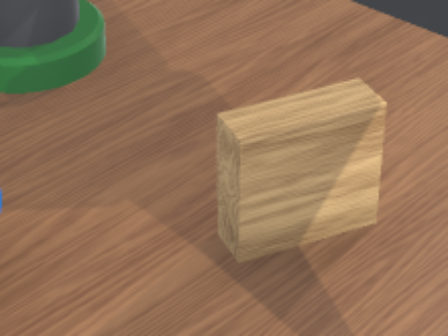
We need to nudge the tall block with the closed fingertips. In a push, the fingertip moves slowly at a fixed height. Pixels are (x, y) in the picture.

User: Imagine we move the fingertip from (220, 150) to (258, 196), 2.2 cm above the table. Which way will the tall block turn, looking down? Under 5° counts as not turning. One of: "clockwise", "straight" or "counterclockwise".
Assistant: counterclockwise
